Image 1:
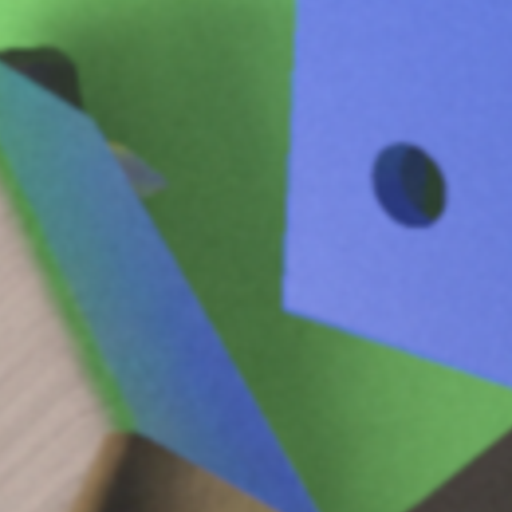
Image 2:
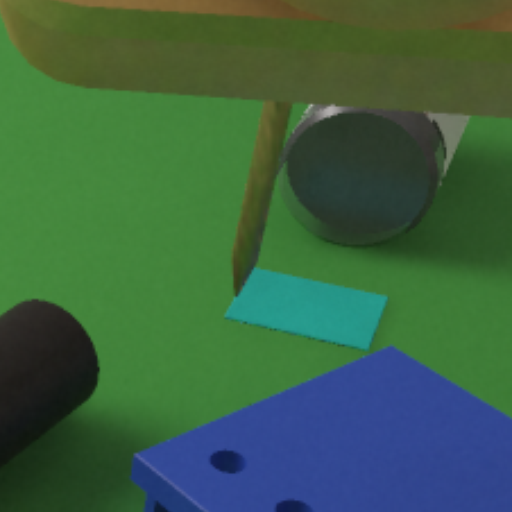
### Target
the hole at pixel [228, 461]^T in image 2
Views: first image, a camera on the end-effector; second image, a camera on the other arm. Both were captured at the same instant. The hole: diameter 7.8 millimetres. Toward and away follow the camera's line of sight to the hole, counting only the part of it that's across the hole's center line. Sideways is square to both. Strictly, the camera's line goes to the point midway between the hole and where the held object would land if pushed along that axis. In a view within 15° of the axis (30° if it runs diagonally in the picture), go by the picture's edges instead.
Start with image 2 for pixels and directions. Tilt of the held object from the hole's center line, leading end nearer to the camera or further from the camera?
Nearer

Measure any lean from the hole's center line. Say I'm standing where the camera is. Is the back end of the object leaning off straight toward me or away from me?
Away

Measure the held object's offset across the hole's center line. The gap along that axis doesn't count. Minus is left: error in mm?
-4.6 mm

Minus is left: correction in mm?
4.6 mm

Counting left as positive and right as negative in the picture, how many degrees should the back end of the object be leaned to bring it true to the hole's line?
2°

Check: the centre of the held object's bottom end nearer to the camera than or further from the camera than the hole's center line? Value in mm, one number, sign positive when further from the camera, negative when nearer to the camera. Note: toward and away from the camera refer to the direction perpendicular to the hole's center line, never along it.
+5.1

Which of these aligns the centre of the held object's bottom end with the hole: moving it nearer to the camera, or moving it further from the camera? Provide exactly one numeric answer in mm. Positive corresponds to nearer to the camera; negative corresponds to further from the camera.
+5.1
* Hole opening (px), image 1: (408, 185)
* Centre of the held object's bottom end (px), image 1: (163, 183)
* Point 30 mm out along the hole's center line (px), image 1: (271, 209)
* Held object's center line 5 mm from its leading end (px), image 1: (132, 179)
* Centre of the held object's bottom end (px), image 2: (236, 295)
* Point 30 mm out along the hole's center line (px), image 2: (251, 342)
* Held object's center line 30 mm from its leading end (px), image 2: (268, 147)
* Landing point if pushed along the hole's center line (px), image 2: (209, 443)
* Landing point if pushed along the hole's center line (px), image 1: (344, 158)

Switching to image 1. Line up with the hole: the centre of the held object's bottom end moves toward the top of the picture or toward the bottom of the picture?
Down

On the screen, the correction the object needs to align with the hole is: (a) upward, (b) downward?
(b) downward
